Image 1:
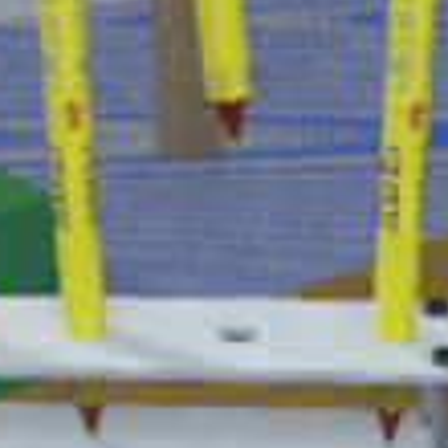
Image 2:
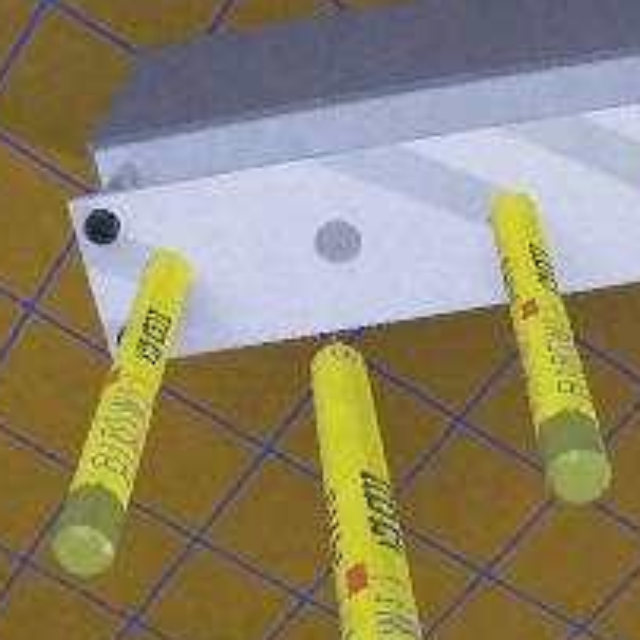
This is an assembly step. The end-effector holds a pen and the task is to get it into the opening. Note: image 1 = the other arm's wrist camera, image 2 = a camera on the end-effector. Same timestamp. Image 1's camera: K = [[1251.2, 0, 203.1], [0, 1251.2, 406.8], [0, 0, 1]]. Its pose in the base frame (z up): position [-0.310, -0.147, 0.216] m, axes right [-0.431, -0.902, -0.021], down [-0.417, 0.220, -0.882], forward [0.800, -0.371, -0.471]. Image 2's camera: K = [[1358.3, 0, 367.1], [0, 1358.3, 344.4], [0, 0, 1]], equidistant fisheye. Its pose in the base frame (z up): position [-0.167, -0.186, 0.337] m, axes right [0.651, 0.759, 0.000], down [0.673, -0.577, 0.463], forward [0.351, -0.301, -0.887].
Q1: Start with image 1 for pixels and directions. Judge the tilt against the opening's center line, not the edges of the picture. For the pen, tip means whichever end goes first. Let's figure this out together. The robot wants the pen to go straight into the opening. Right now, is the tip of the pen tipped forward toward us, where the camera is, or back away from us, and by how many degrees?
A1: Back away from us, 3 degrees.
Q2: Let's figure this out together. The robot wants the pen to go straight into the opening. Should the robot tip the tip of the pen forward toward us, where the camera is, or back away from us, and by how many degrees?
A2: Forward toward us, 3 degrees.
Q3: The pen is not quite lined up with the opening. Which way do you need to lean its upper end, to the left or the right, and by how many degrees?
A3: To the right, 6°
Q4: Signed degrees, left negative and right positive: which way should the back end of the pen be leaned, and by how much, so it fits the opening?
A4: +6°
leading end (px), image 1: (236,152)
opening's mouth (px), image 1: (238,333)
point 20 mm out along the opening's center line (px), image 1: (237,244)
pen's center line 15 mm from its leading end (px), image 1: (227,77)
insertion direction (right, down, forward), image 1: [0.02, 0.88, 0.47]
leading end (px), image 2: (333,338)
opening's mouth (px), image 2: (338,242)
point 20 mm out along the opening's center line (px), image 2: (335,288)
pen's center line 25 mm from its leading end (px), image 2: (344,407)
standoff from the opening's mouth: 39.1 mm
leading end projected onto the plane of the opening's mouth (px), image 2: (338,242)
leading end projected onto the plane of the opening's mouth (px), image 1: (238,333)
